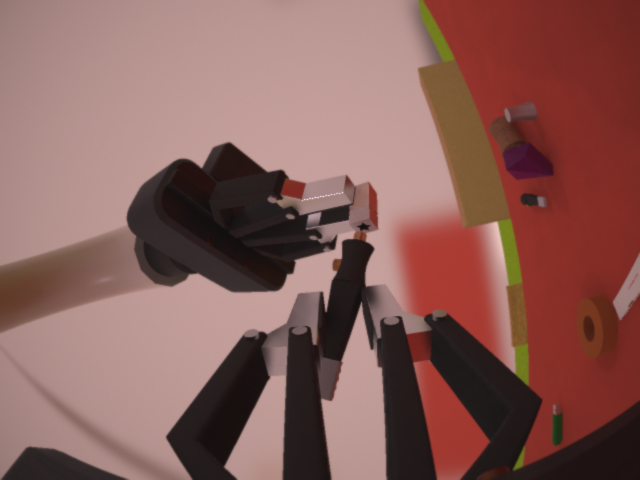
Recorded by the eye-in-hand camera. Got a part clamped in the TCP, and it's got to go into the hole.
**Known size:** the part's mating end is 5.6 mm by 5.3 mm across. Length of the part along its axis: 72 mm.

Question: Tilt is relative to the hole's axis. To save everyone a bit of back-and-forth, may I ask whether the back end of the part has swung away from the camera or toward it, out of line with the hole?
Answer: Away
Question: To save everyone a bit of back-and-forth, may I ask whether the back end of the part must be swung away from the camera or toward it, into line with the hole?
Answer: Toward
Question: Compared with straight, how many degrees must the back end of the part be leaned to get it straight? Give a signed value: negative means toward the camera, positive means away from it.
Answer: -6°
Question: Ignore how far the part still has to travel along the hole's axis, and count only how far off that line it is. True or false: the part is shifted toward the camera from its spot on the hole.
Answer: True
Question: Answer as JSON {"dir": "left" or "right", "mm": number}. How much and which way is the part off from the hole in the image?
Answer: {"dir": "left", "mm": 1}
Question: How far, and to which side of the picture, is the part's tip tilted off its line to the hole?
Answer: 11° to the right
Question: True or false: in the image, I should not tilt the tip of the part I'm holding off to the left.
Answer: False
